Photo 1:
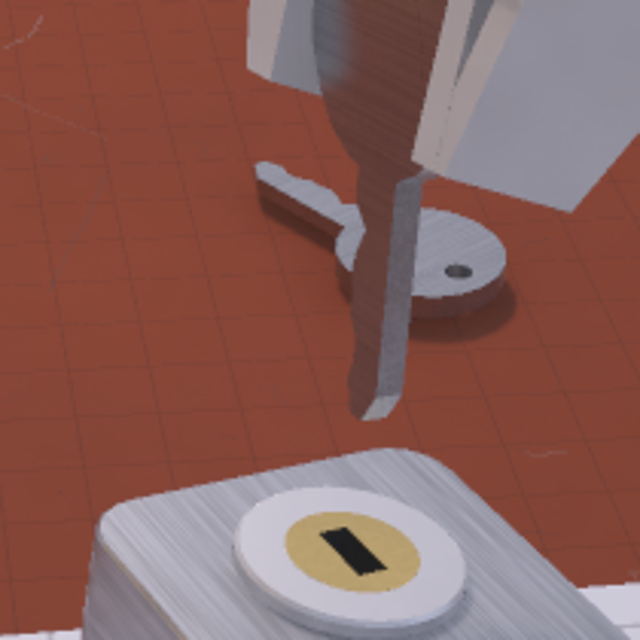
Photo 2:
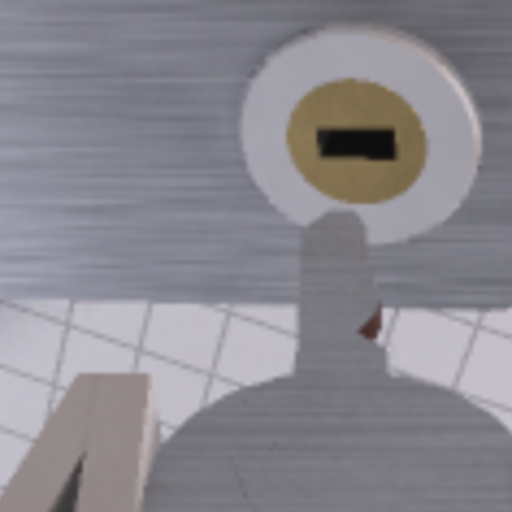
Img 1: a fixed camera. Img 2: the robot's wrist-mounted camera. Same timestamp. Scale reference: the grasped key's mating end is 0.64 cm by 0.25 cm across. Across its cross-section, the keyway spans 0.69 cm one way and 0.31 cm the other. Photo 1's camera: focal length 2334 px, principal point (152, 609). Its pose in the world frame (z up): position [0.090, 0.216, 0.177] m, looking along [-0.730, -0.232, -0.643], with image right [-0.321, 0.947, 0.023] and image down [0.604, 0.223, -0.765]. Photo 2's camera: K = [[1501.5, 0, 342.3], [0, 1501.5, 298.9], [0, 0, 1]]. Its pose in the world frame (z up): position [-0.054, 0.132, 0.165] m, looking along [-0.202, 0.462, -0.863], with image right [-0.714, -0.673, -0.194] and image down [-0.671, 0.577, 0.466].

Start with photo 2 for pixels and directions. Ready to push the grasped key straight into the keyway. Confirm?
No. Swing the grasped key's tail end 10° left and 4° away from the camera, pivoting on its tip. Turn it 6° counterclockwise, as seen from its tail end. Move the grasped key 1.1 mm left and 0.9 mm away from the camera. Then guide it straight in.
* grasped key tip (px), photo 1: (368, 415)
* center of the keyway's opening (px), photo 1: (352, 551)
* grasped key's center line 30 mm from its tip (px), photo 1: (399, 71)
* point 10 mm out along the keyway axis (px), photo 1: (372, 458)
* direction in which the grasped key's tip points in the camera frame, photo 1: [-0.04, 0.89, 0.46]
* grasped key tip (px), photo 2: (342, 223)
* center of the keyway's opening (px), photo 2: (356, 143)
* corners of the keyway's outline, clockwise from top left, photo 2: (315, 127), (394, 127), (397, 159), (319, 158)
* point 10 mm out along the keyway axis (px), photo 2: (334, 203)
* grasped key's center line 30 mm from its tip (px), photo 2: (342, 476)
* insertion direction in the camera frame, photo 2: [0.18, -0.57, 0.80]
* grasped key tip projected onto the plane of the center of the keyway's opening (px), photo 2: (371, 139)
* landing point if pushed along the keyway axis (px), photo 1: (340, 543)

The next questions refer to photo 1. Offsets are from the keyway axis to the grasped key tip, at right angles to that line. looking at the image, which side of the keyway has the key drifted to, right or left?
left
